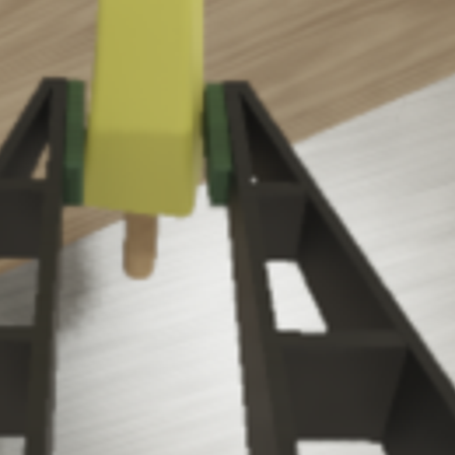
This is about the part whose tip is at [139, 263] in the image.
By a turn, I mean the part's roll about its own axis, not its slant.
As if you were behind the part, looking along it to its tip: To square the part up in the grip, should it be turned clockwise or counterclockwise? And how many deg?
9.9° counterclockwise
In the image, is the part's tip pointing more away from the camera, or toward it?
Away
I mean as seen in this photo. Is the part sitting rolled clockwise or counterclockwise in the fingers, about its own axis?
Clockwise
